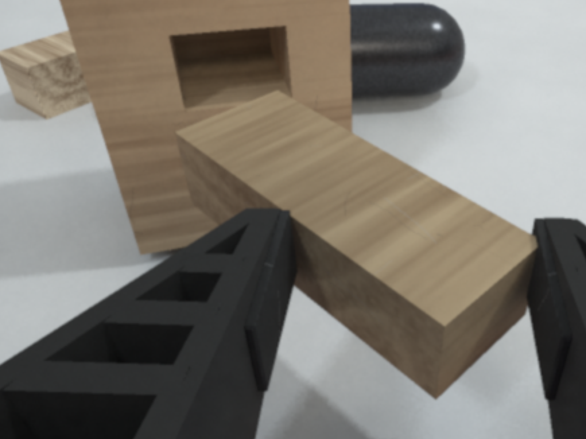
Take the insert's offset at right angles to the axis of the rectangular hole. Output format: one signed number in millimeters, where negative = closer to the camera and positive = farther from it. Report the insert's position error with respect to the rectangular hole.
5.6

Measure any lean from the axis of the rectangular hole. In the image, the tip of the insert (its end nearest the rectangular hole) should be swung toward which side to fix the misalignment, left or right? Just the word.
right

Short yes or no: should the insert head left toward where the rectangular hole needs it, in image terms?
No

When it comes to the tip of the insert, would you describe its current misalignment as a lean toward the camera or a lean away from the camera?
Toward

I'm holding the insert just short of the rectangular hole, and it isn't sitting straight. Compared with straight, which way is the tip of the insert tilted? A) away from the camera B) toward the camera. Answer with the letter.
B

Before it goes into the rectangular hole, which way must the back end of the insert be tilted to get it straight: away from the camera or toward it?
The back end must be tilted 4° toward the camera.
